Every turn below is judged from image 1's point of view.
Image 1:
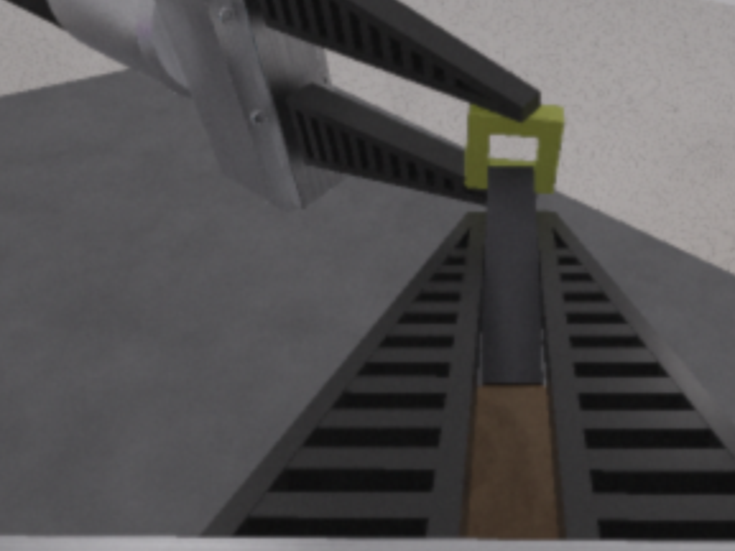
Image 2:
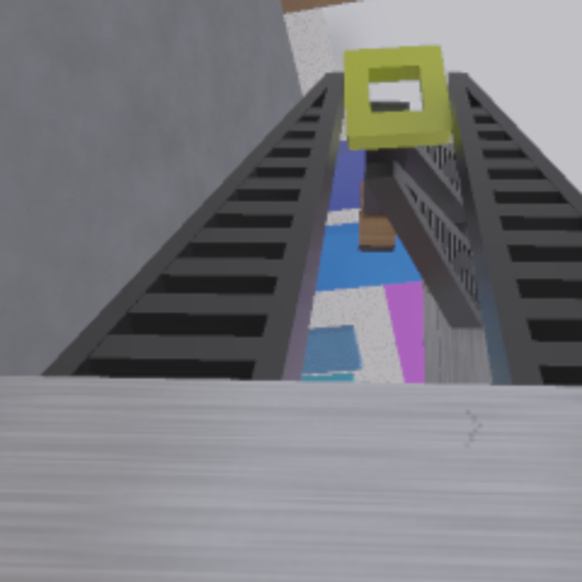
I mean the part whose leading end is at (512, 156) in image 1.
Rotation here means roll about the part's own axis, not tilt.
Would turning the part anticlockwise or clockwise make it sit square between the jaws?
anticlockwise
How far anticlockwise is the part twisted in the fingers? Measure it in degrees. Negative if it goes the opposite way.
-4
